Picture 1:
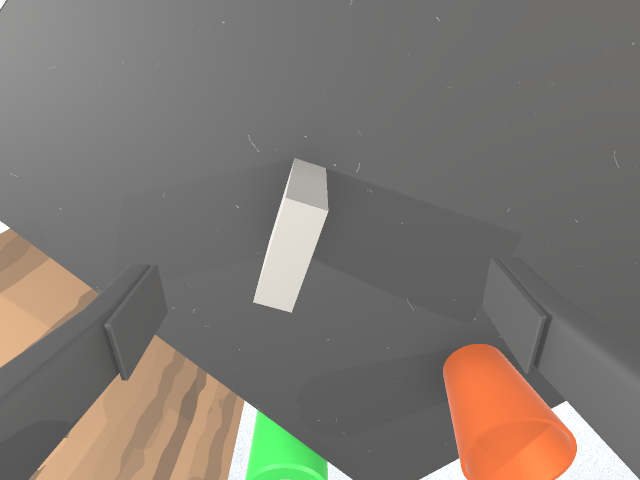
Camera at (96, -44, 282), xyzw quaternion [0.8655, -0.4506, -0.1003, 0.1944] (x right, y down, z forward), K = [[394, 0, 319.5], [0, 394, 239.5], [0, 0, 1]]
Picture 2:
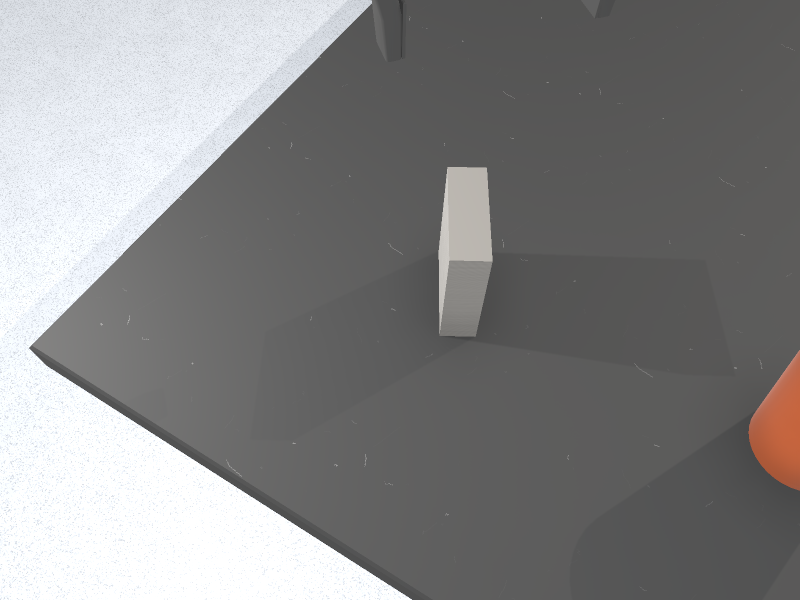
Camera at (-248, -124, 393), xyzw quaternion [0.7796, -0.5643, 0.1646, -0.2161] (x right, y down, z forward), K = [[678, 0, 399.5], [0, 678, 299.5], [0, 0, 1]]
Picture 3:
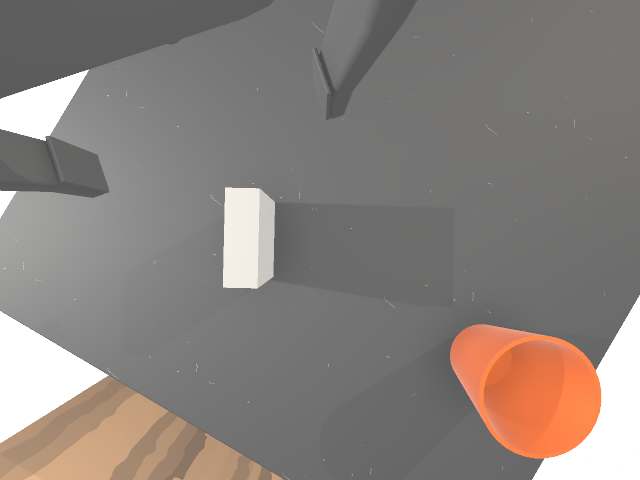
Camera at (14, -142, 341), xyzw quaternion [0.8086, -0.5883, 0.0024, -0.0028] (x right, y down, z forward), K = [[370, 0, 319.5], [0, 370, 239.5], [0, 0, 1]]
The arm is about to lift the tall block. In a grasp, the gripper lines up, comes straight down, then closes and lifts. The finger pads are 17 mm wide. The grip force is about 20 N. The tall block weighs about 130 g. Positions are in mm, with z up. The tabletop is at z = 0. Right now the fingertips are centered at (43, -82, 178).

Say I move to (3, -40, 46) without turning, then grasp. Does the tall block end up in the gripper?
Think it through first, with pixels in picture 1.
Open fingertips: (148, 186) and (309, 183)
Their height above the table: 46 mm
Way in: a finger hits the tall block at (307, 204).
Answer: No

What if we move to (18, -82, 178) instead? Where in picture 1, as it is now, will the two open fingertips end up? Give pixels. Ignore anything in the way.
(130, 340) and (431, 335)

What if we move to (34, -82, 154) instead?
(176, 270) and (443, 265)

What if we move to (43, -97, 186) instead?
(199, 326) and (531, 320)

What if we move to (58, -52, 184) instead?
(76, 206) and (454, 197)

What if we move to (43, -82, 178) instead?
(163, 288) and (485, 282)

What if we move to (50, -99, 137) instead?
(243, 244) and (488, 239)

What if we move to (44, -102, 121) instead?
(249, 240) and (470, 236)
